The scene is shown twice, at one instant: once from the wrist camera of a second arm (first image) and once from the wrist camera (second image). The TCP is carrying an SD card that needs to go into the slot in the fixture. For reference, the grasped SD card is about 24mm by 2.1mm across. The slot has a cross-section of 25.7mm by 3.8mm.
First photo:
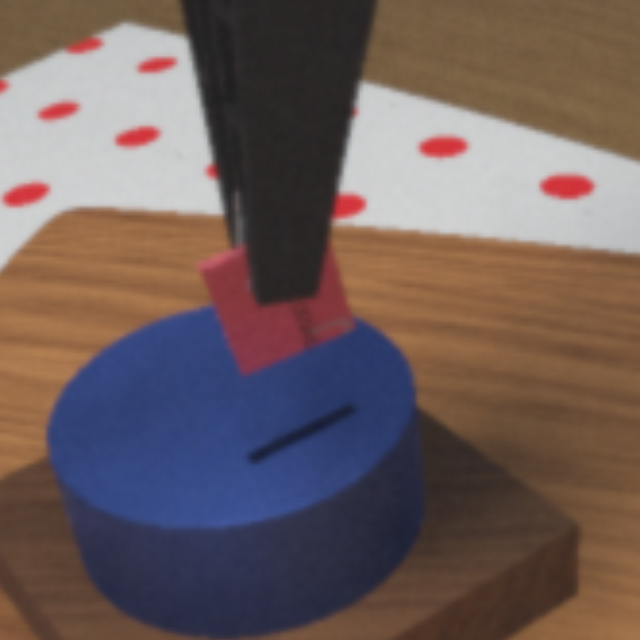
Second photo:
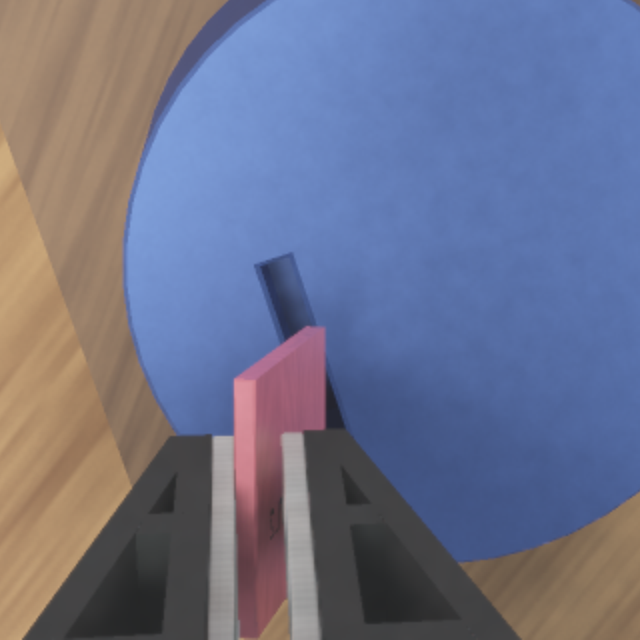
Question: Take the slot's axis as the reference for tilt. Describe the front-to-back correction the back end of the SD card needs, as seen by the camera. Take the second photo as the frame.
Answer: Leaning away from the camera

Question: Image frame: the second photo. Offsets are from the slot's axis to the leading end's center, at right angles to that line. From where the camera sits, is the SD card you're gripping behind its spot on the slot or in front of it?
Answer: Behind

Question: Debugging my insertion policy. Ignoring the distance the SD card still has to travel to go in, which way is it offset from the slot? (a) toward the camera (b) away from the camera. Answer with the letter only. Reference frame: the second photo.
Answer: b

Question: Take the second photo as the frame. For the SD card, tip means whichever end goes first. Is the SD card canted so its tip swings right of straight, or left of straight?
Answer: Right

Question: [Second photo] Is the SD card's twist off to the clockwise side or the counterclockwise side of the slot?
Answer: clockwise

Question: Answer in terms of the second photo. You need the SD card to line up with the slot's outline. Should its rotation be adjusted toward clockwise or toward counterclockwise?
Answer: It should be adjusted toward counterclockwise.
